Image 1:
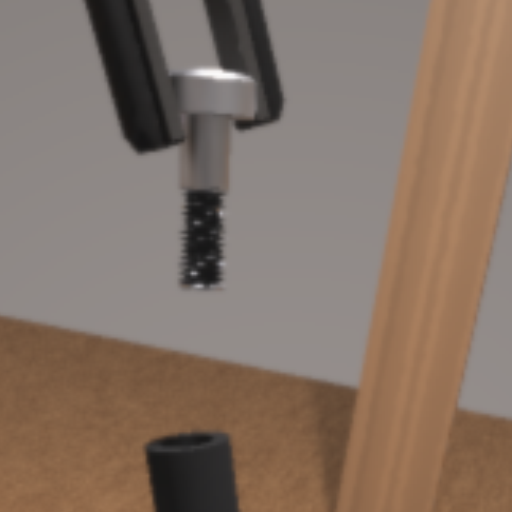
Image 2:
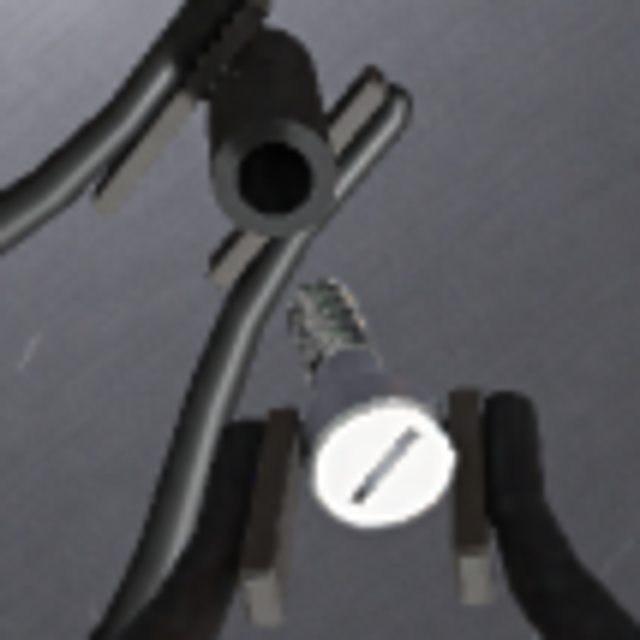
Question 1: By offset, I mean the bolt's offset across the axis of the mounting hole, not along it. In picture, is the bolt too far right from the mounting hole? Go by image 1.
Yes
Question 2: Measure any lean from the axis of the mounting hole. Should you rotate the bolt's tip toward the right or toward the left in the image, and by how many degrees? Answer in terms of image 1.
Toward the right, 9°
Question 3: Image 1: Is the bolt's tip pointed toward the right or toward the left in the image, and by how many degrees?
Toward the left, 9°
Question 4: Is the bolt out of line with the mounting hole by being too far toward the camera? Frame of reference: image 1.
Yes
